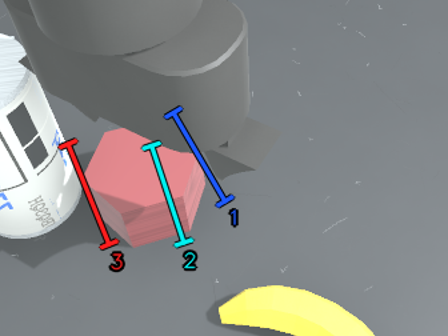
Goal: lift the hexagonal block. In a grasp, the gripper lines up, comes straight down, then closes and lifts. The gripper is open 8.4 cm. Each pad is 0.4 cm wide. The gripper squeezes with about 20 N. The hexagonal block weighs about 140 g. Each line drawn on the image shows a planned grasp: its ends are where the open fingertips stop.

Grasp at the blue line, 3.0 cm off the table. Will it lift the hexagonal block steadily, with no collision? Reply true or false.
false
